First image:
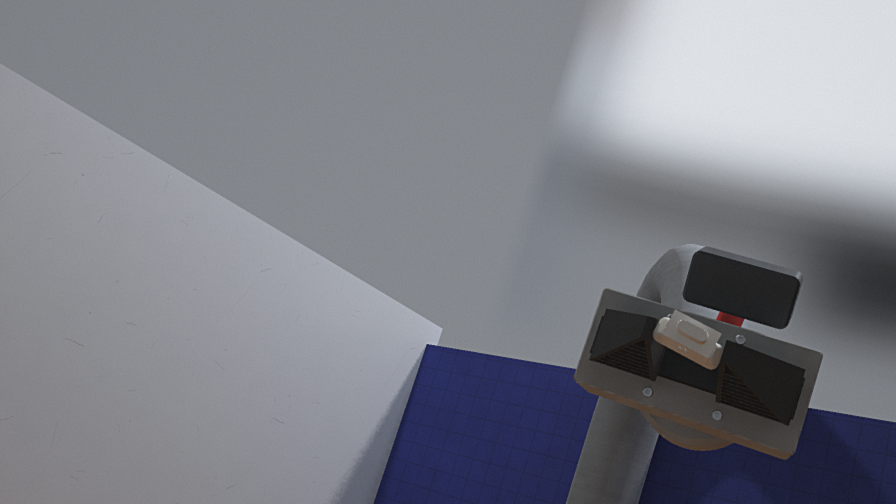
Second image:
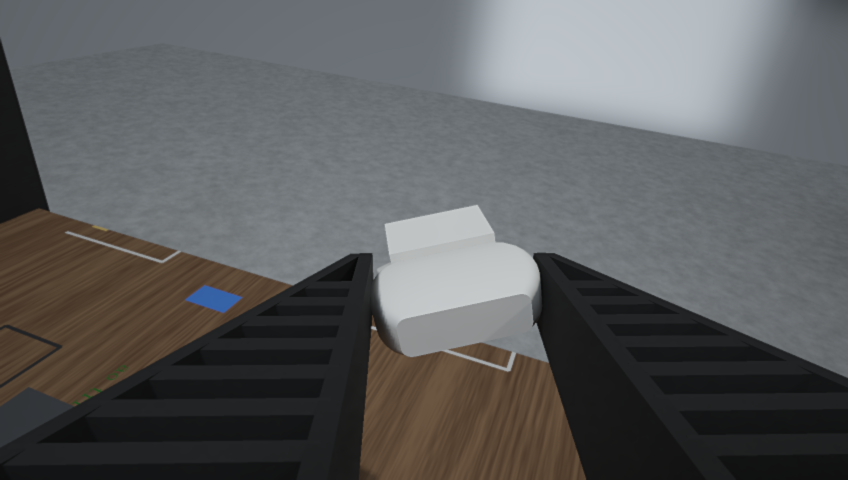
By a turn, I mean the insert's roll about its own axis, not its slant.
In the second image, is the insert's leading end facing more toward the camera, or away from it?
Away
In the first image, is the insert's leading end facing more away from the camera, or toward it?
Toward
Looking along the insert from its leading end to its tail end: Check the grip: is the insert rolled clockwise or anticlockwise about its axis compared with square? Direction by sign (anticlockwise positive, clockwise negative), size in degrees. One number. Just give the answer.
-10
